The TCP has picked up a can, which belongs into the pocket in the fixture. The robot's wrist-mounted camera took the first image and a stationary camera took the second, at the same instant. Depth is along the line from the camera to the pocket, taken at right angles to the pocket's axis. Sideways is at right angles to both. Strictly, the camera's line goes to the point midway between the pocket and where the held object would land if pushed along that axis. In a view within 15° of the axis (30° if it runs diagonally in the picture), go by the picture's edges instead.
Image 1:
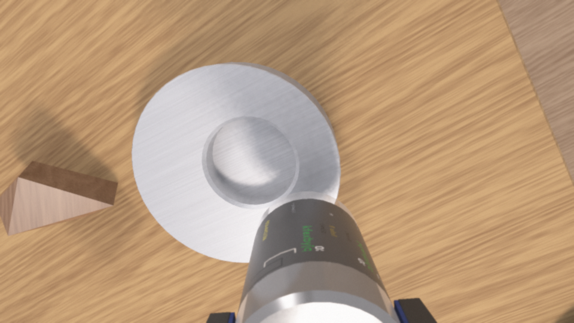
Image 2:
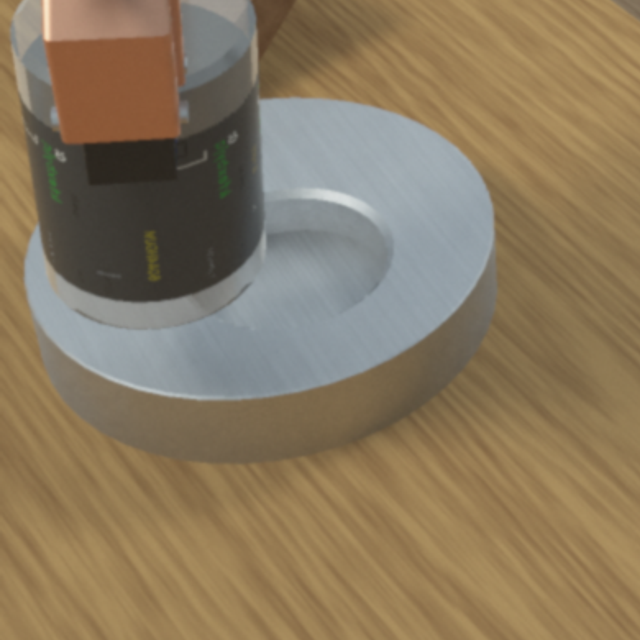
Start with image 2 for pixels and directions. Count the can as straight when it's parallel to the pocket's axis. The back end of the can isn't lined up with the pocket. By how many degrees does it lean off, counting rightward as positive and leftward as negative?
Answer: +3.7°

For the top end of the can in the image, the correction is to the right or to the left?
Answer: left

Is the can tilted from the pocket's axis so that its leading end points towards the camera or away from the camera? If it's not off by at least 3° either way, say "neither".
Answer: Away

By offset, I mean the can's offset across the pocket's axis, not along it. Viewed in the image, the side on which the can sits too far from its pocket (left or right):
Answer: Left

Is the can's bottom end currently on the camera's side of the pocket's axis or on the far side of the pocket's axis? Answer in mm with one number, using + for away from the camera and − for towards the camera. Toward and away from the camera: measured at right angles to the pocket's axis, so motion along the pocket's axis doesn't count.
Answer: -29.0

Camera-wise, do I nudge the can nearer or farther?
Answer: farther
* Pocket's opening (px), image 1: (250, 165)
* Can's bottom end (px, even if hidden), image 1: (307, 237)
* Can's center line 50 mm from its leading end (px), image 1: (313, 309)
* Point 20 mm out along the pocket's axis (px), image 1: (242, 178)
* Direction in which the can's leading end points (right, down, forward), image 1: [0.01, -0.26, 0.97]
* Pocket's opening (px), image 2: (286, 255)
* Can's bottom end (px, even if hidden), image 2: (158, 257)
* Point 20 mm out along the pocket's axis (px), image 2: (279, 199)
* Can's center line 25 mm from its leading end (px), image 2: (150, 182)
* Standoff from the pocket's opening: 32.4 mm
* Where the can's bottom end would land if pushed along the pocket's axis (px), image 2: (176, 352)
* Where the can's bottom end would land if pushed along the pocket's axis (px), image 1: (308, 206)

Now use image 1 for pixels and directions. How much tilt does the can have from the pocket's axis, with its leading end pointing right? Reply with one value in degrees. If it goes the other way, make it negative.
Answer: -3.1

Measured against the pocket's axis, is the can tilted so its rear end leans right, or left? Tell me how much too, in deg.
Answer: Right, 3.1°

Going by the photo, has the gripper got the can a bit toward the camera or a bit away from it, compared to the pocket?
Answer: A bit away from the camera, 15.7 mm.

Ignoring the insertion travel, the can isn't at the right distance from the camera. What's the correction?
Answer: Bring it closer to the camera.
